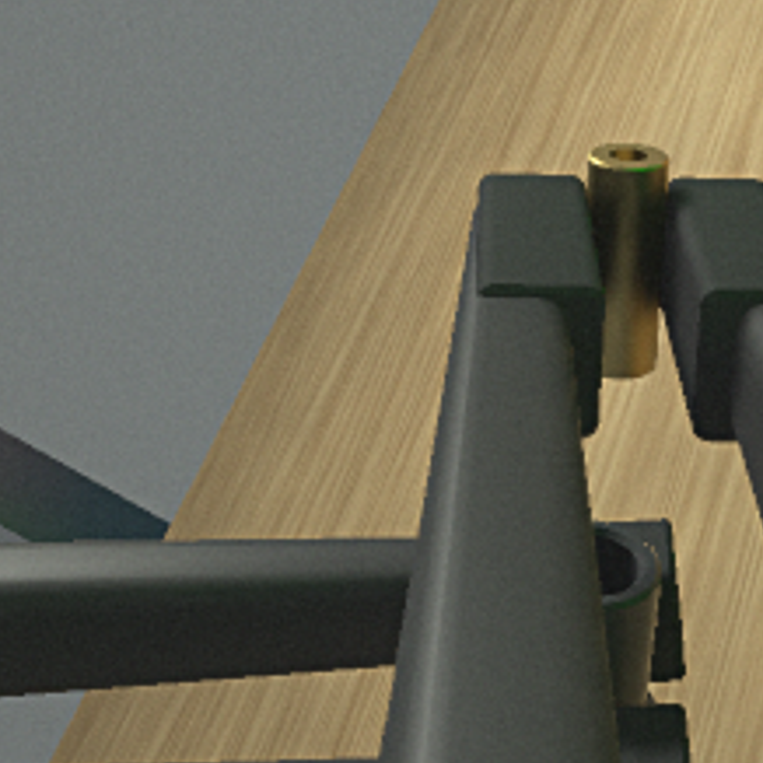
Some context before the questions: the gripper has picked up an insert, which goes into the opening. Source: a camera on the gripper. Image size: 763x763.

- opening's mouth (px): (592, 559)
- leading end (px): (617, 361)
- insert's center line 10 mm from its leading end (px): (623, 253)
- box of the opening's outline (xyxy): [546, 529, 639, 591]
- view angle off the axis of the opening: 52.1°
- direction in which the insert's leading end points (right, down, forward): [-0.03, 0.96, 0.29]
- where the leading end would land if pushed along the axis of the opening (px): (607, 465)
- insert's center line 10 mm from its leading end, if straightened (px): (628, 257)

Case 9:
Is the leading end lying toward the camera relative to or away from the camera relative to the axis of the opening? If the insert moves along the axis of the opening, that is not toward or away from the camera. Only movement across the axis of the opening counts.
away

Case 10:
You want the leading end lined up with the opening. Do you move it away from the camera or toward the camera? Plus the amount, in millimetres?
13.2 mm toward
